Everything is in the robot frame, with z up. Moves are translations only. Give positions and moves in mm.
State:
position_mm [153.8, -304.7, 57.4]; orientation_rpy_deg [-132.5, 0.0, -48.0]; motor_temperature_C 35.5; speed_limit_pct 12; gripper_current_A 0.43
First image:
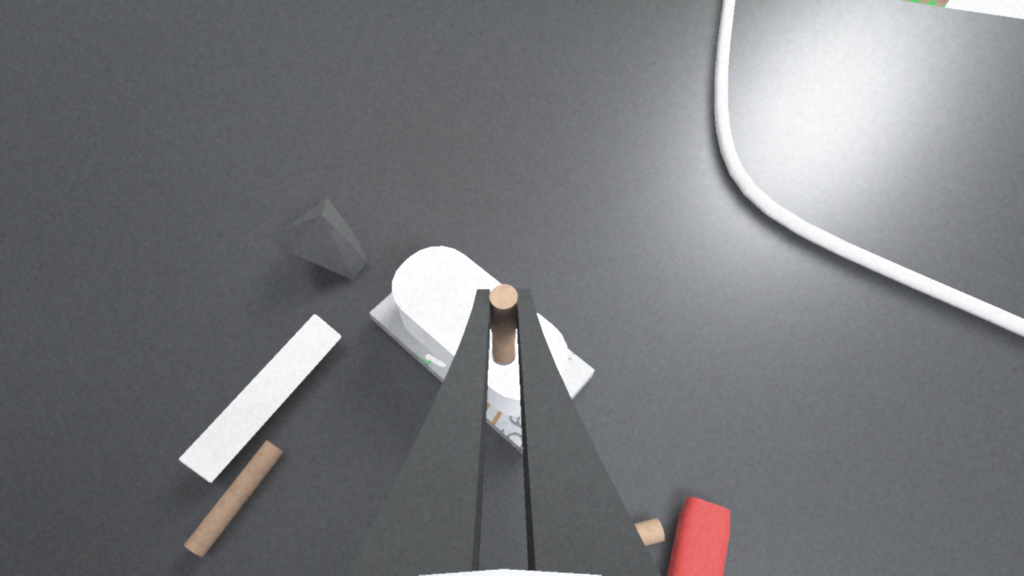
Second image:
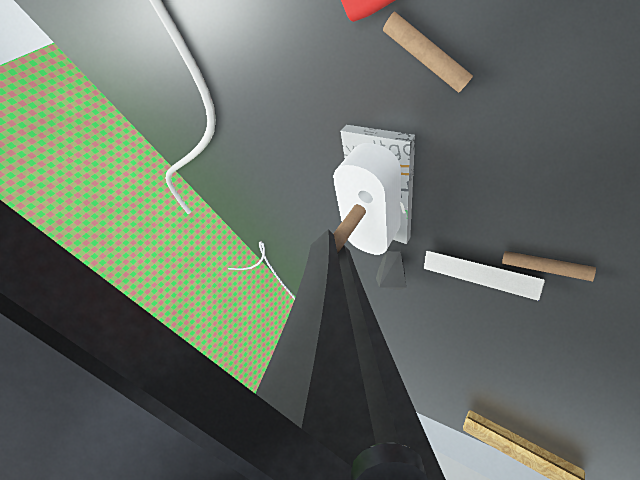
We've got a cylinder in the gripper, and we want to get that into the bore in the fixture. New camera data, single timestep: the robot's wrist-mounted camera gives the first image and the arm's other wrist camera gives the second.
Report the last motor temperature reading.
35.5 C

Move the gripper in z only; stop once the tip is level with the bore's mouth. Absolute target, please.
[153.8, -304.7, 46.3]
